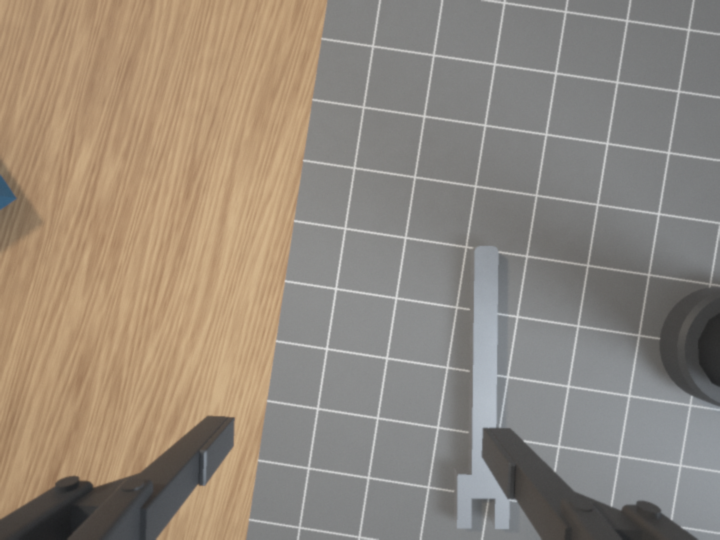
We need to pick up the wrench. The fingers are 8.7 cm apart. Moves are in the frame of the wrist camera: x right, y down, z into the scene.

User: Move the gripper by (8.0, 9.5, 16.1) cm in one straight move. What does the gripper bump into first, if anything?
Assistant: Nothing
